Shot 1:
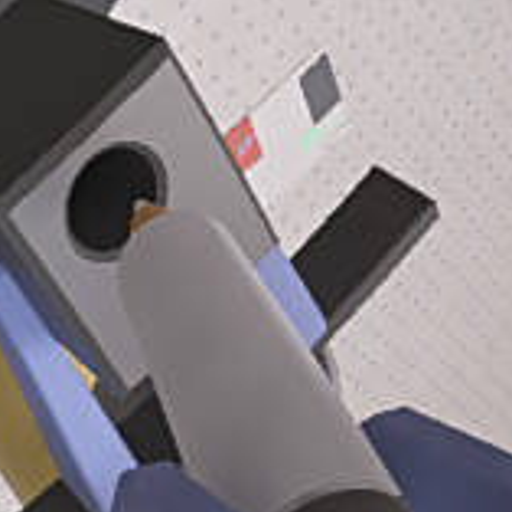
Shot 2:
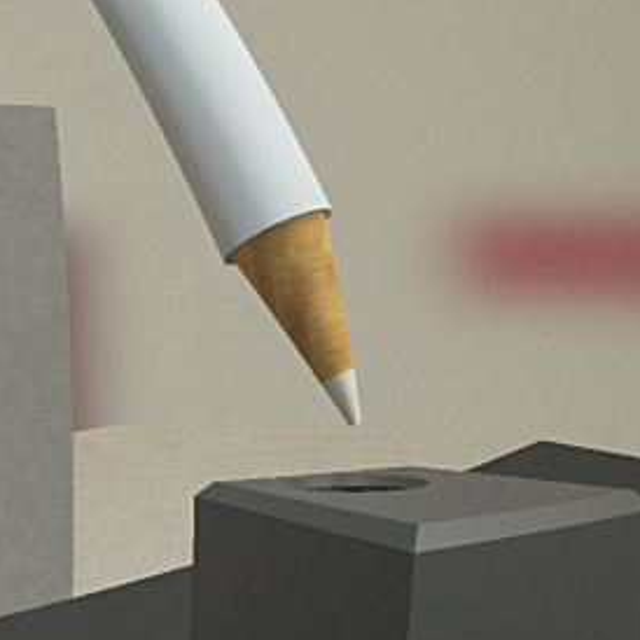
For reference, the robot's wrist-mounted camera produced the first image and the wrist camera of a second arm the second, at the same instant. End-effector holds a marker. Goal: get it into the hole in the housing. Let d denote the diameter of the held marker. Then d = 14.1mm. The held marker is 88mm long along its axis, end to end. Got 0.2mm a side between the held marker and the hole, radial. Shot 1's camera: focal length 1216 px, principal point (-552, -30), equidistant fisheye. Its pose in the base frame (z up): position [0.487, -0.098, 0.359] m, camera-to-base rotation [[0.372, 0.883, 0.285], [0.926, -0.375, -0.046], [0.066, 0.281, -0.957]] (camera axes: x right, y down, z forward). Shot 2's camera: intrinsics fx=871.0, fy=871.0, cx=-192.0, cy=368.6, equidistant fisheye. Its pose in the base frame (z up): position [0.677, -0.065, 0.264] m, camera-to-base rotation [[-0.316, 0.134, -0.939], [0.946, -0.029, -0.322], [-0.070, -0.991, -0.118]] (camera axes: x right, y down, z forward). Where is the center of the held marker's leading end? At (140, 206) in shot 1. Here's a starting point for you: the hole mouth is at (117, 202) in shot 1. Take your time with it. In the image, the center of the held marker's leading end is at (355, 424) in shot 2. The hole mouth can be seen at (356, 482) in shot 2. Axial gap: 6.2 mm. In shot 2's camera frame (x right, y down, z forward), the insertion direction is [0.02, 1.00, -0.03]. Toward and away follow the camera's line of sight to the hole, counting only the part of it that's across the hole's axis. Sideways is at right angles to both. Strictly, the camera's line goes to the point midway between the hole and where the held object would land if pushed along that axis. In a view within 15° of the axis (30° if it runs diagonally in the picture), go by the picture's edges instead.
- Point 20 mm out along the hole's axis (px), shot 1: (199, 255)
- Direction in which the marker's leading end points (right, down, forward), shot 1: [0.35, -0.13, 0.93]
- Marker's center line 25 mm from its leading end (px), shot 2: (268, 216)
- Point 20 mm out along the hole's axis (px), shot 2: (351, 294)
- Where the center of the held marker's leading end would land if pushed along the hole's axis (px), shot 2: (354, 481)
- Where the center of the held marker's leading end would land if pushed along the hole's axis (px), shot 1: (116, 191)
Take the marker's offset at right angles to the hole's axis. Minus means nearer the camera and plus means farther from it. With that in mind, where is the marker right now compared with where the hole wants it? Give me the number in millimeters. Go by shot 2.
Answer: +2 mm
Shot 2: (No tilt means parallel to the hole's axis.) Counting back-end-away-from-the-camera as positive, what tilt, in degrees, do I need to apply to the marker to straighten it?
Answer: -2 degrees
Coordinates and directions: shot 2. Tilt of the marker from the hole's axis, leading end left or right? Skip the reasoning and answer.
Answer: Right
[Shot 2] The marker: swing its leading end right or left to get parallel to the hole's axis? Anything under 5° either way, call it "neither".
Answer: Left
